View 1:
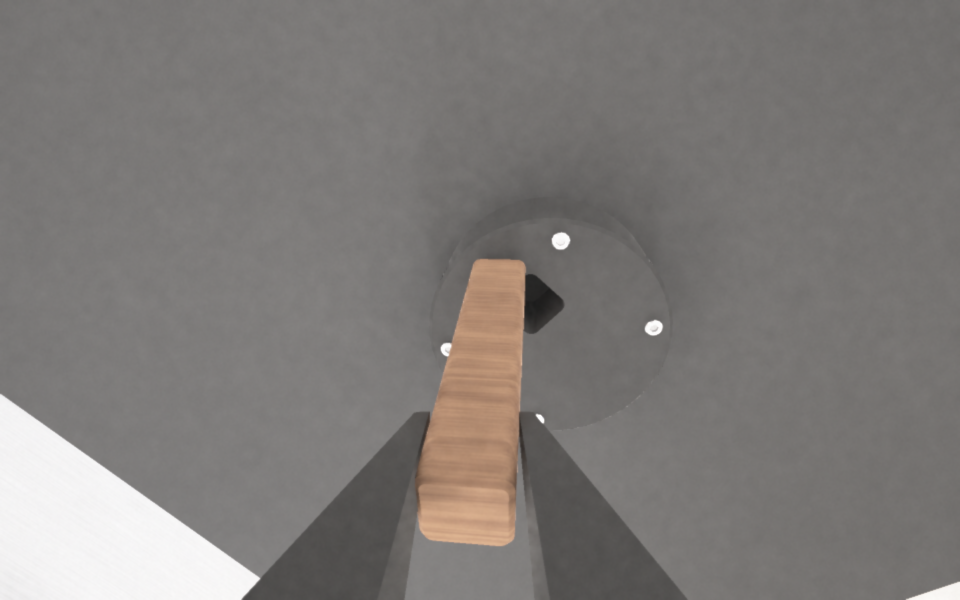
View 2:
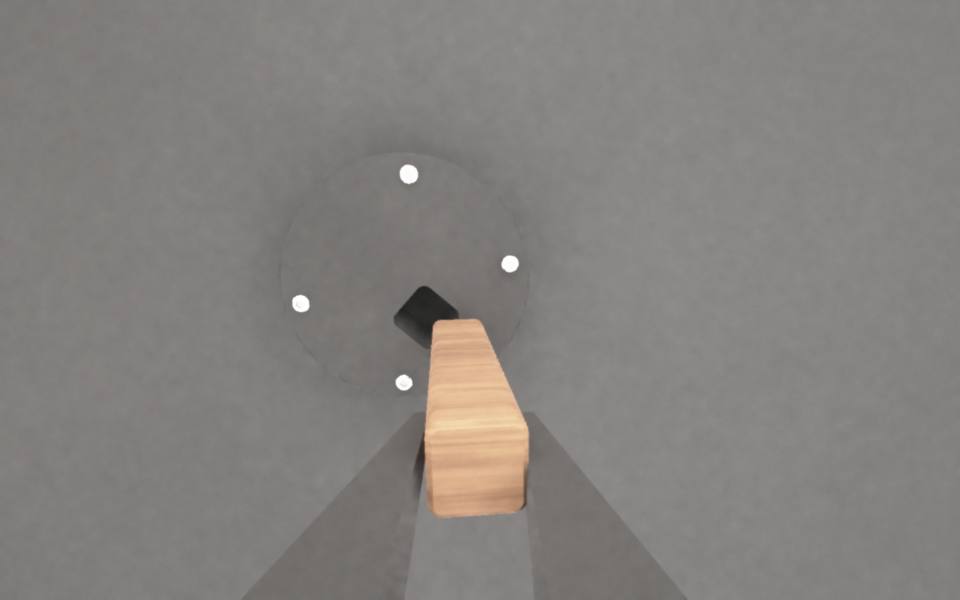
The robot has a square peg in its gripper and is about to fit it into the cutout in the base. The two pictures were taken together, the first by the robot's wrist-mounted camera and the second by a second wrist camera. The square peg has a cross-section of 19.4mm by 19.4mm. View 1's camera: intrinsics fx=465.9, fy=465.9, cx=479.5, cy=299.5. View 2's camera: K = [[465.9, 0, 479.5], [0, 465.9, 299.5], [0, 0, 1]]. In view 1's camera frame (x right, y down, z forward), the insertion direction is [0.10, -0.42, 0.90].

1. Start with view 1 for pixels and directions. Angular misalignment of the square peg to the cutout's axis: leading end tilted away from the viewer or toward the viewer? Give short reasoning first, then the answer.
Leading end at (499, 281)
50 mm back along its center line: (487, 361)
If it were straight, that would be at (488, 349)
The difference has a component of 12.3 px away from the viewer
At about 3.03 px/mm, that's 12.3 / 3.03 = 4.1 mm
Its back end leans asin(4.1 / 50) = 5° that way, so its leading end points toward the viewer
=> toward
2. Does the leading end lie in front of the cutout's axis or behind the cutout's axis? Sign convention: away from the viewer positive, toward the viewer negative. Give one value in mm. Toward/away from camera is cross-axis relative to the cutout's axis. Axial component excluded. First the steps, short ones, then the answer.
View 1: leading end at (499, 281), cutout at (530, 304)
View 2: leading end at (458, 343), cutout at (426, 317)
Let g be the gap along the axis, d the offset away from view 1's camera, and s the offset to the right in view 1
s ≈ -12.7 mm
In view 1 it looks -8.8 mm out along the axis: 0.43 g + 0.9 d + 0.07 s = -8.8
In view 2 it looks 8.4 mm out along the axis: 0.27 g - 0.96 d + 0.1 s = 8.4
Solving: g = 1.7 mm, d = -9.6 mm
=> -9.6
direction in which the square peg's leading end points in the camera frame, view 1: [0.10, -0.49, 0.87]
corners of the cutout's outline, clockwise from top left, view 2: (423, 282), (463, 315), (429, 352), (389, 320)
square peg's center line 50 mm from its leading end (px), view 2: (464, 384)
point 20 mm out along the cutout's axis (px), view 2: (424, 333)
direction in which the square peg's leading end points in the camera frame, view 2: [-0.08, -0.15, 0.99]
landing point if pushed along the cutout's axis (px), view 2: (458, 341)
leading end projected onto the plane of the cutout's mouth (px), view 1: (499, 279)
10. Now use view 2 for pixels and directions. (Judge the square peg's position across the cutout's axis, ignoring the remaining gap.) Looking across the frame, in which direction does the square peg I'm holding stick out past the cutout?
To the right.
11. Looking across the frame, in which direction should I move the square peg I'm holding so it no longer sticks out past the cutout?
To the left.
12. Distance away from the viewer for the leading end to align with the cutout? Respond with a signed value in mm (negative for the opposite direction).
-9.9
